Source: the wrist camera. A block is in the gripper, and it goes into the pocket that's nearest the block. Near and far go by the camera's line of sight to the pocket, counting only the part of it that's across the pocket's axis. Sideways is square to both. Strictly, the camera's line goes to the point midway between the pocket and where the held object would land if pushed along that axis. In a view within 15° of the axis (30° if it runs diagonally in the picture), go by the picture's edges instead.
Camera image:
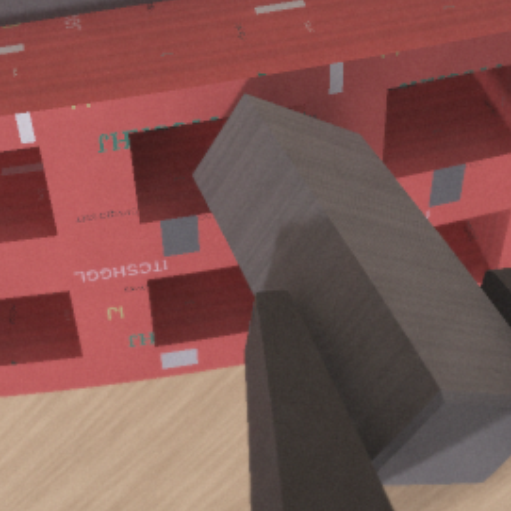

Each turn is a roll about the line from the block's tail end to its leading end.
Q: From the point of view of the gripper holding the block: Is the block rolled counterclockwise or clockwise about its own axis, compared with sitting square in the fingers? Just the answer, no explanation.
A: clockwise
